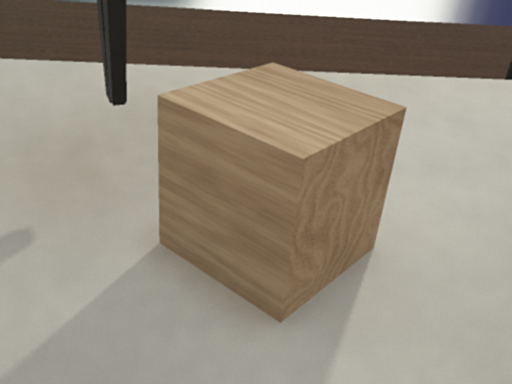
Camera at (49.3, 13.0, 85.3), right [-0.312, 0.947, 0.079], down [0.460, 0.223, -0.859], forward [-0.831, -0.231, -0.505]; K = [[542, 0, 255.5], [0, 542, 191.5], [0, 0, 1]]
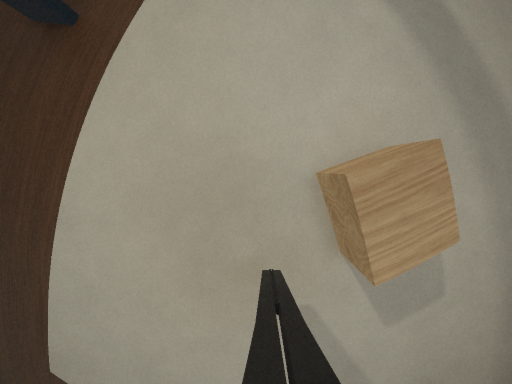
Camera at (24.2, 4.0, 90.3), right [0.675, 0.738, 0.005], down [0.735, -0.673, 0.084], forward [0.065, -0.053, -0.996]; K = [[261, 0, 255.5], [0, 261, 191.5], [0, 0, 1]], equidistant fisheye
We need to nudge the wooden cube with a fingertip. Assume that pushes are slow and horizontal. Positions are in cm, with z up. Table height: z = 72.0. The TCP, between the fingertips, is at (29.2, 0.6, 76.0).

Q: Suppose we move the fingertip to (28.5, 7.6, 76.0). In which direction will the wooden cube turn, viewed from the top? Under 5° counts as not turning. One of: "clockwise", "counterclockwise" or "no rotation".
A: clockwise

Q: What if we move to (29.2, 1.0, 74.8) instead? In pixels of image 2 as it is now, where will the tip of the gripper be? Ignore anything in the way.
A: (273, 262)

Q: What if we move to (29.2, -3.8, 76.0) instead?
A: (218, 315)

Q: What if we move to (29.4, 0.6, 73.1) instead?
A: (269, 258)

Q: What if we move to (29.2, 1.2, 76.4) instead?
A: (278, 270)
